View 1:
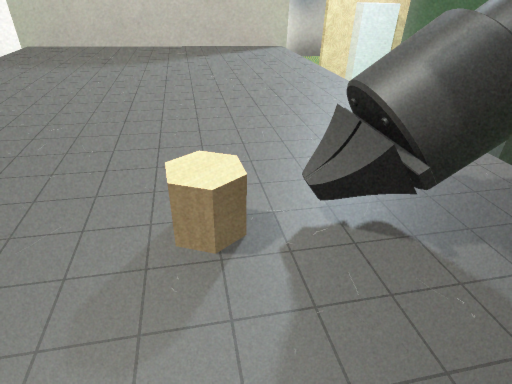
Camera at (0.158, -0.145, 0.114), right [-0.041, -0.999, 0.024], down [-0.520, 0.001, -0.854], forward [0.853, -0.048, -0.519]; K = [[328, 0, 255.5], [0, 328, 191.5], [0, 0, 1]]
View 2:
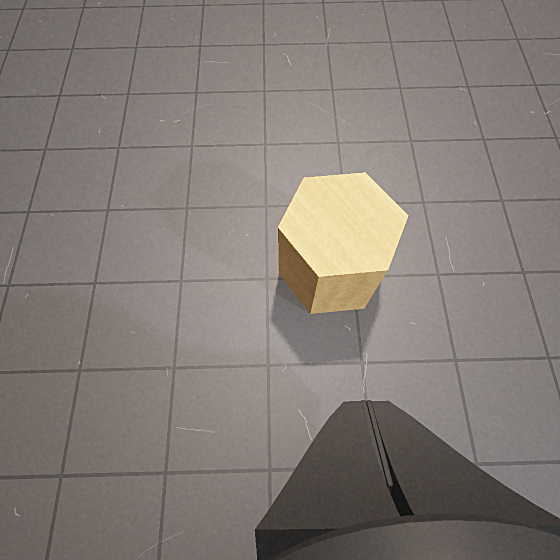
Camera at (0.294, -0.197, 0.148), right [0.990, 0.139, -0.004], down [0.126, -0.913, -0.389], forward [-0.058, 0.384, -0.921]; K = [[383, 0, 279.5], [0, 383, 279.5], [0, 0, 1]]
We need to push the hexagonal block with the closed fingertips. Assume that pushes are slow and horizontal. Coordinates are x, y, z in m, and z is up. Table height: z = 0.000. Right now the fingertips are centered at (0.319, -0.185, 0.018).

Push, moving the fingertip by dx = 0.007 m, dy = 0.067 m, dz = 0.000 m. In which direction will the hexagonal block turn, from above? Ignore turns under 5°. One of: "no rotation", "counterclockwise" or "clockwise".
counterclockwise

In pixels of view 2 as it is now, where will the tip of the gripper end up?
(391, 233)

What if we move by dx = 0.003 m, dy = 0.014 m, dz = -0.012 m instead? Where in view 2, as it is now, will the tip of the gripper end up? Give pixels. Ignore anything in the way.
(367, 375)
